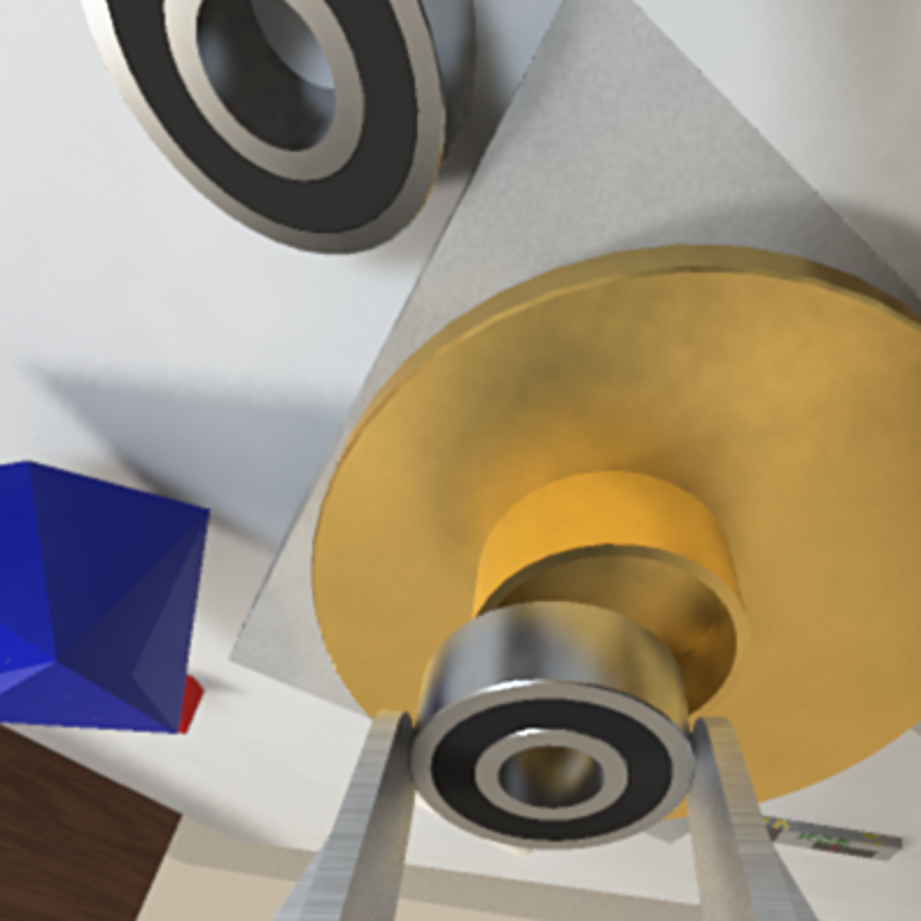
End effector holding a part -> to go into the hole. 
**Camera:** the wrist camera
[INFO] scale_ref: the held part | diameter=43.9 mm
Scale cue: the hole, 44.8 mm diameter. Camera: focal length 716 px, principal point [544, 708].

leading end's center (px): [552, 700]
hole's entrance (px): [607, 659]
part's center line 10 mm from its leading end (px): [551, 747]
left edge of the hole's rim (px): [482, 661]
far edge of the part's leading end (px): [557, 776]
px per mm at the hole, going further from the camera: 4.0
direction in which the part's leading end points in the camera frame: [0.02, -0.75, 0.66]
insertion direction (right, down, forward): [0.02, -0.75, 0.66]
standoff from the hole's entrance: 9 mm
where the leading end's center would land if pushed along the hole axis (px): [553, 662]
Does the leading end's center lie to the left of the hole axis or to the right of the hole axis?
left
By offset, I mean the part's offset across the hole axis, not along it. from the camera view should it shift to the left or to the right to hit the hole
to the right
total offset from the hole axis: 10 mm
